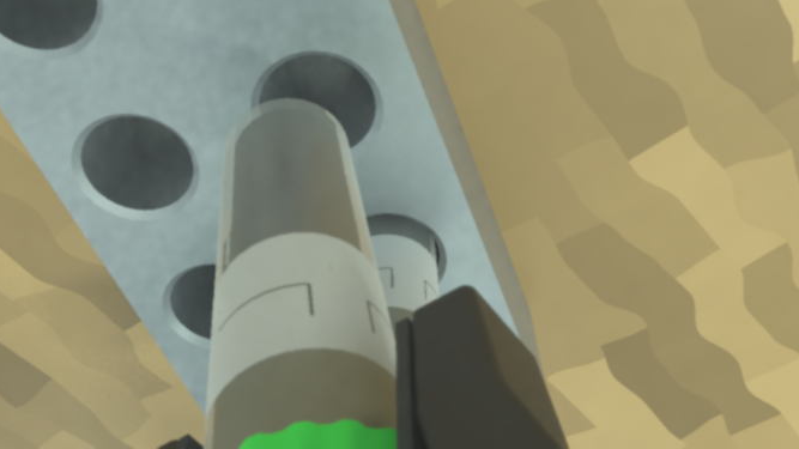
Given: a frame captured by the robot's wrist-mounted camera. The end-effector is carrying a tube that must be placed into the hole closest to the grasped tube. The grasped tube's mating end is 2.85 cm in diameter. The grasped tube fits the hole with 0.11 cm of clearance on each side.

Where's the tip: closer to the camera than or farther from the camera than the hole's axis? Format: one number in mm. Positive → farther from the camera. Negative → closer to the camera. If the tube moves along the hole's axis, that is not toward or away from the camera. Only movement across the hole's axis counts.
-3
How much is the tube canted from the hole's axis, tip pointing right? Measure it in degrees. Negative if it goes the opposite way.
-7
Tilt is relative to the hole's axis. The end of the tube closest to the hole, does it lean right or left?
It leans left.
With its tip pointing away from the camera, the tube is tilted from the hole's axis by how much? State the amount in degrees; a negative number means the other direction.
7
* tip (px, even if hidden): (287, 153)
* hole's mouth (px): (317, 110)
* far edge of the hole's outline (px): (308, 159)
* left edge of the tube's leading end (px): (231, 147)
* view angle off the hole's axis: 30°
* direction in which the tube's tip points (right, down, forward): [-0.13, -0.40, 0.91]
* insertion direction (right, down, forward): [0.01, -0.49, 0.87]
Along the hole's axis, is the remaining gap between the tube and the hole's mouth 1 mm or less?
no
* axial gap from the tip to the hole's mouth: 27 mm
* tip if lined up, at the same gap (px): (308, 169)
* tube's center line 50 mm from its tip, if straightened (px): (257, 304)
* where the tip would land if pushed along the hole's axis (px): (298, 96)
